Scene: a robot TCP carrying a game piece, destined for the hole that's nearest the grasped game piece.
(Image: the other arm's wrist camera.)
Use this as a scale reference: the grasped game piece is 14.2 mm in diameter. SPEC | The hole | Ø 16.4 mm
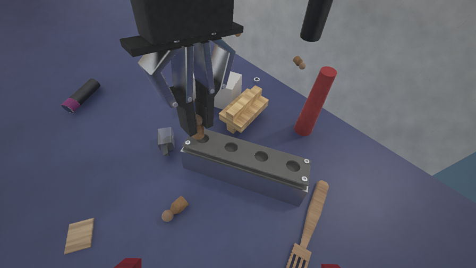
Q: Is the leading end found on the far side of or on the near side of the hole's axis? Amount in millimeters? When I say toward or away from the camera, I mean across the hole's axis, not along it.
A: 2.6 mm to the near side
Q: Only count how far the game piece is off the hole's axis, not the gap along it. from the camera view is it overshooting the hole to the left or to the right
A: to the left
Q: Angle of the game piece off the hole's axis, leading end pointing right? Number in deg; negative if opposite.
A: 1
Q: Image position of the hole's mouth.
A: (202, 138)
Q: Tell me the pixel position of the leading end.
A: (198, 135)
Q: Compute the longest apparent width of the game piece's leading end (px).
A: 11
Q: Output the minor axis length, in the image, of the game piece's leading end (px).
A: 8
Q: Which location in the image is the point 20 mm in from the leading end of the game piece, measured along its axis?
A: (197, 123)
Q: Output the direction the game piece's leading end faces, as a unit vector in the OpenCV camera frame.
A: [-0.06, 0.71, 0.70]
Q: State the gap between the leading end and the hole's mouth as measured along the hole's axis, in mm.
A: 7.6
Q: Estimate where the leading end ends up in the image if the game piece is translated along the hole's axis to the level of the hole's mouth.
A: (198, 140)
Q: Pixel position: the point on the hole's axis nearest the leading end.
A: (202, 134)
